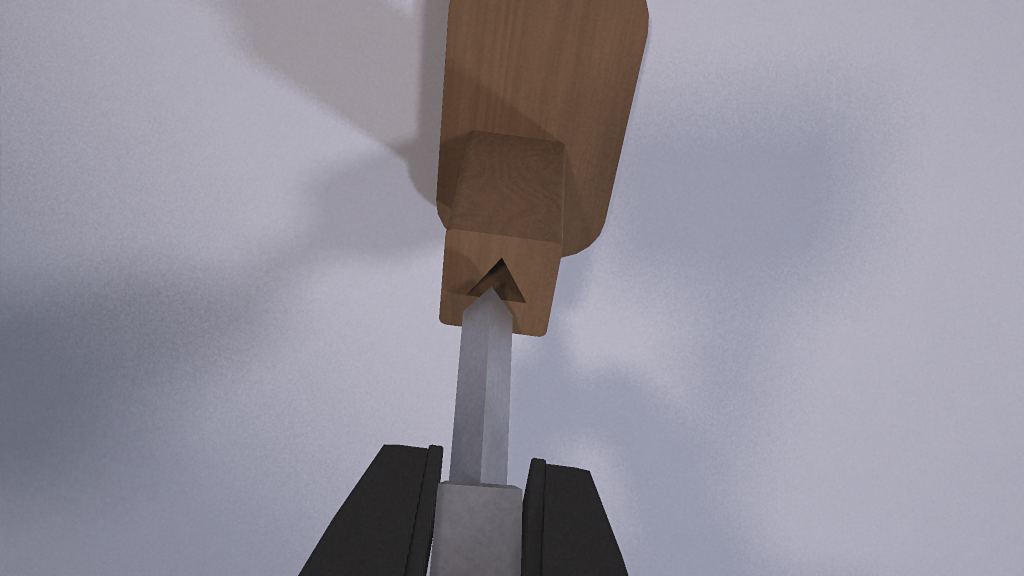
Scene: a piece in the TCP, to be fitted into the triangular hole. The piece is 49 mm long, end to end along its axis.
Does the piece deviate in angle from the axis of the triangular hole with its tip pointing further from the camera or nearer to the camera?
nearer

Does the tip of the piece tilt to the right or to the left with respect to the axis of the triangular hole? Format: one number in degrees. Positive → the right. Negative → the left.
-4

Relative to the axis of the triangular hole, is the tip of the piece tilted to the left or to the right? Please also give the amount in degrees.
4° left

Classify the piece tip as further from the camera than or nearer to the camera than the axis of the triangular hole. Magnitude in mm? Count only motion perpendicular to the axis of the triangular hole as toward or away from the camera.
2 mm further

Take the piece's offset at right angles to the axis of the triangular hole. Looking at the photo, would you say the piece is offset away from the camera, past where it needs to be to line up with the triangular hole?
Yes

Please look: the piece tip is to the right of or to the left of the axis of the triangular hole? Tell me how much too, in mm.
1 mm left

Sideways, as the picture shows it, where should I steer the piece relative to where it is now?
Further right
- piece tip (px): [489, 304]
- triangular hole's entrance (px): [498, 285]
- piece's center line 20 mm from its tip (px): [482, 411]
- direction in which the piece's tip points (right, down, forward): [0.03, -0.77, 0.63]
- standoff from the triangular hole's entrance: 3 mm
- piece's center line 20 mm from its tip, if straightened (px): [476, 393]
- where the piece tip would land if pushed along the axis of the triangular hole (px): [490, 294]
